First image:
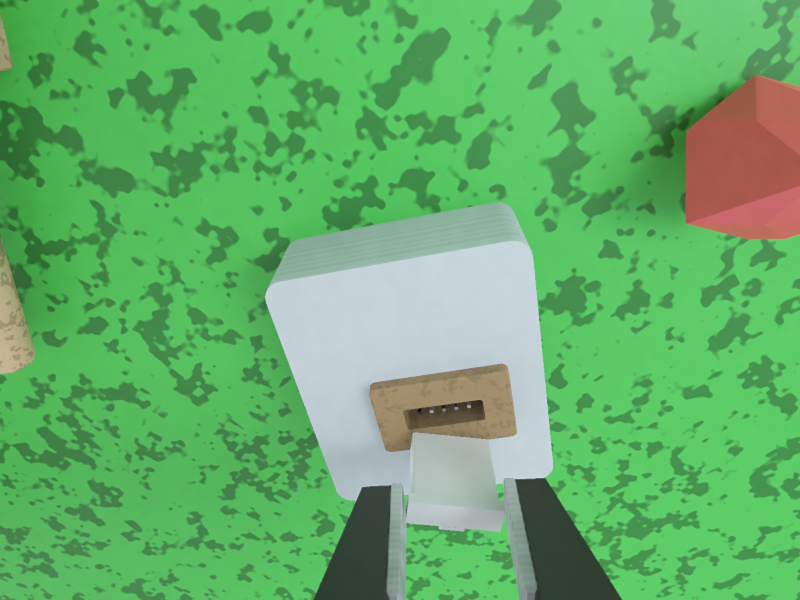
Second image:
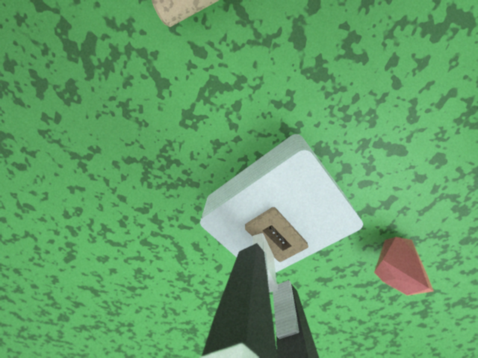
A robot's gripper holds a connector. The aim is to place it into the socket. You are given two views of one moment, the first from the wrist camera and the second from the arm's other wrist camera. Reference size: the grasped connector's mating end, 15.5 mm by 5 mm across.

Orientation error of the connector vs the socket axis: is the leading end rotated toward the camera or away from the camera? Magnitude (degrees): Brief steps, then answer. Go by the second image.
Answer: If it were straight, the connector would be seen about 44° from end-on
It's seen about 44° from end-on
Its rear end leans 44 - 44 = 0°
Answer: 0°
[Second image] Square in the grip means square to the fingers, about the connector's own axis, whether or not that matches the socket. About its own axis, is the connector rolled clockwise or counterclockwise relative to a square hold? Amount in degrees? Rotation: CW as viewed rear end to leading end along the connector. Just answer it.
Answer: clockwise, 12°
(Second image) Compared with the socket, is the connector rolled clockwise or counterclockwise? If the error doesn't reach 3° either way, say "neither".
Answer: clockwise
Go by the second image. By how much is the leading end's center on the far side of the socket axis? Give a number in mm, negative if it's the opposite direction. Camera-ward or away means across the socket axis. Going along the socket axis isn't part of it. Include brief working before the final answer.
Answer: The second image: leading end at x=263, y=246, socket at x=277, y=238
The first image: leading end at x=449, y=443, socket at x=444, y=415
Let g be the gap along the axis, d the offset away from the second image's camera, and s the offset to the right in the second image
s ≈ -6.6 mm
In the second image it looks 2.8 mm out along the axis: 0.68 g + 0.73 d + 0.03 s = 2.8
In the first image it looks 0.6 mm across the axis (right is positive): 0.9 d + 0.44 s = 0.6
Solving: g = 0.2 mm, d = 3.9 mm
Answer: 3.9
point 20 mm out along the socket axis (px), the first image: x=450, y=497
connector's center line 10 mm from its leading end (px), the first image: x=452, y=482
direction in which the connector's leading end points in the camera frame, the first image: [0.04, -0.49, 0.87]
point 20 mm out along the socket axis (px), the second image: x=282, y=275
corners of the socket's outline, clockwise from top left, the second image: x=261, y=230, x=271, y=224, x=292, y=246, x=282, y=251
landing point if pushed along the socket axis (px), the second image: x=263, y=245
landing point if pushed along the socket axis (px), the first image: x=449, y=443
